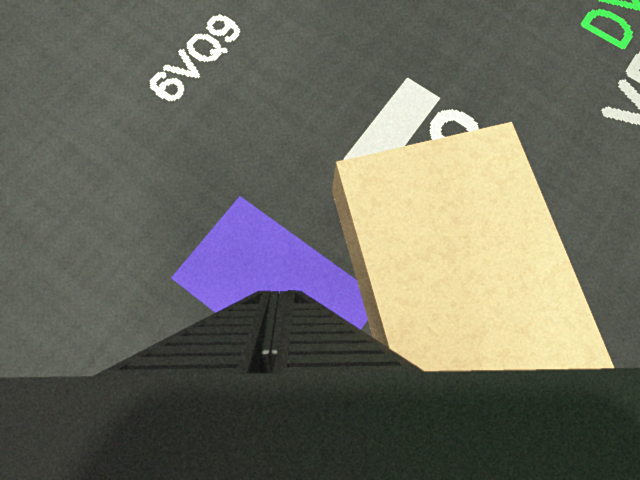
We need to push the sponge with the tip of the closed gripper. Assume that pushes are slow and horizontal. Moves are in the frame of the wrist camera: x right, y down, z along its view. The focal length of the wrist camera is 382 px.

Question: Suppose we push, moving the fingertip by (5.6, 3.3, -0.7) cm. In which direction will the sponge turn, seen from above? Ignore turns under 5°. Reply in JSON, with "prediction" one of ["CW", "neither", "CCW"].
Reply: {"prediction": "CCW"}

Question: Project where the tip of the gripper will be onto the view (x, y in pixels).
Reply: (466, 417)

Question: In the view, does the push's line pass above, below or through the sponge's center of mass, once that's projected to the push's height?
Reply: Below it

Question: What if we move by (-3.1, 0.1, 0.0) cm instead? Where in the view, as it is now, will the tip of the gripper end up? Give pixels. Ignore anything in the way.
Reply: (179, 303)
